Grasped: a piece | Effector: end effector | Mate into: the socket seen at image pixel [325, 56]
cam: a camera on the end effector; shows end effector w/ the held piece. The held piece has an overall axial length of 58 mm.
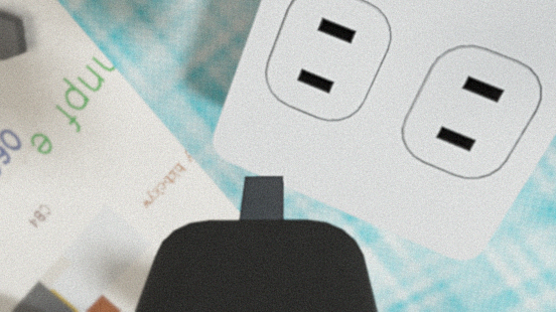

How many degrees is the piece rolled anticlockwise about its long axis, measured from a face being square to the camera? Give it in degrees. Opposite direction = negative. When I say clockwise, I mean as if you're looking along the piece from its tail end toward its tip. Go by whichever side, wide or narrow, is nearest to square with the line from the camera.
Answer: 4
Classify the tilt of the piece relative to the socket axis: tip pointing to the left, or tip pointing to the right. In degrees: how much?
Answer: Left, 9°
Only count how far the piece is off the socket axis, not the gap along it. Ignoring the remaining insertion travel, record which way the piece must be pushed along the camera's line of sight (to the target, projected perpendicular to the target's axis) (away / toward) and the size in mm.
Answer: Toward, 18.2 mm
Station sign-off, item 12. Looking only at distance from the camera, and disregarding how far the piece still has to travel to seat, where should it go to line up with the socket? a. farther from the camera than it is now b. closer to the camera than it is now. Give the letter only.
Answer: b
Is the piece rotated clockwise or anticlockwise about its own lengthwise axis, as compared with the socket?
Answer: Anticlockwise
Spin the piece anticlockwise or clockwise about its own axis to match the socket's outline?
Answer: Clockwise
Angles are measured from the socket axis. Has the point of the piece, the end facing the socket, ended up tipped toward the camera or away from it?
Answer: Away from it
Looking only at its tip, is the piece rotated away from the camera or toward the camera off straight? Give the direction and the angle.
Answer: Away from the camera, 3°
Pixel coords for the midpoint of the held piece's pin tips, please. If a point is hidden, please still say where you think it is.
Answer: (265, 213)
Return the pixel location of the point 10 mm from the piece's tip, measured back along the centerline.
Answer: (263, 253)
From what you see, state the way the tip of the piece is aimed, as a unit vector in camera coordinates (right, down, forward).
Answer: [0.02, -0.26, 0.97]
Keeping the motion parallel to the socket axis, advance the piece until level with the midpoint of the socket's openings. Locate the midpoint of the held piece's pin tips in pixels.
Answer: (295, 124)
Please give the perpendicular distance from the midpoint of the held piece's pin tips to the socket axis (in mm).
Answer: 18.3 mm
